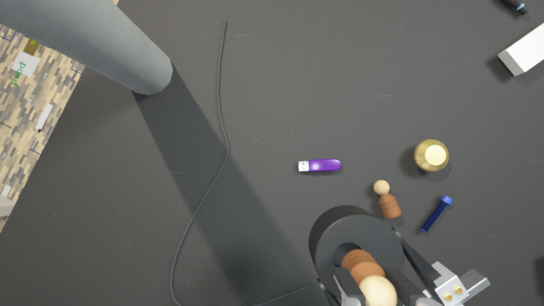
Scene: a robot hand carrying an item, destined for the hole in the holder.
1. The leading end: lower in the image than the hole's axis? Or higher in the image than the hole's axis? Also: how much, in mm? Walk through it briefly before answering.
Leading end at (357, 265), hole at (348, 258)
Gap along the axis ≈ 11.8 mm
Pushed straight in, it lands at (352, 258)
Its miss has a component of 0.1 px down in the image
Scale that way ≈ 1.6 px/mm
Offset = 0.1 / 1.6 = 0.1 mm
Answer: 0.1 mm lower
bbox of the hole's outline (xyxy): [333, 242, 364, 273]
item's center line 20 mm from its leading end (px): (367, 281)
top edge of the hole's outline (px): (348, 242)
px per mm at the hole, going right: 1.6
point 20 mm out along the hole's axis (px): (358, 271)
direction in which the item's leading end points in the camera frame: [0.04, -0.01, 1.00]
